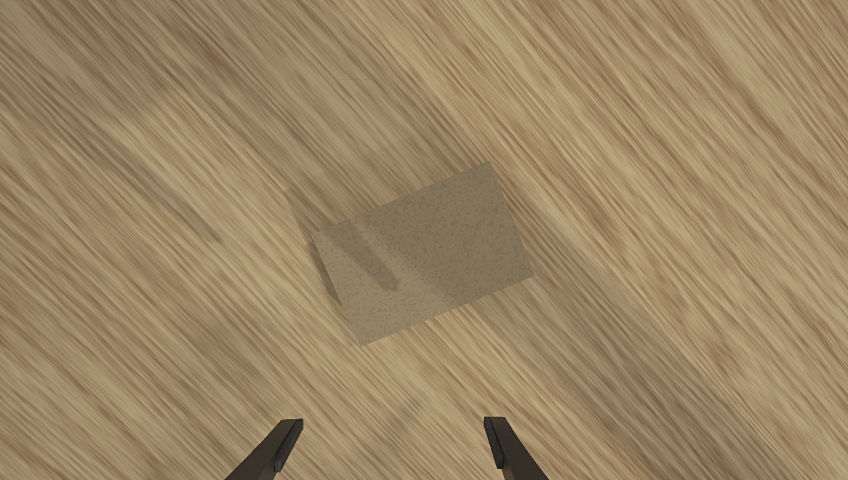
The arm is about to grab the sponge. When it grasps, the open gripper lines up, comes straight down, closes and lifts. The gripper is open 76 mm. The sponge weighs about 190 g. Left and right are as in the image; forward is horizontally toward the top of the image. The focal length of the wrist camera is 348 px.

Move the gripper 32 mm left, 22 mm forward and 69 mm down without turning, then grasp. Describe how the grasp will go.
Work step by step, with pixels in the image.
Open fingertips: (286, 321) and (411, 320)
Their height above the table: 17 mm
Way in: a finger hits the sponge at (411, 325).
Answer: A finger hits the sponge on the way in.
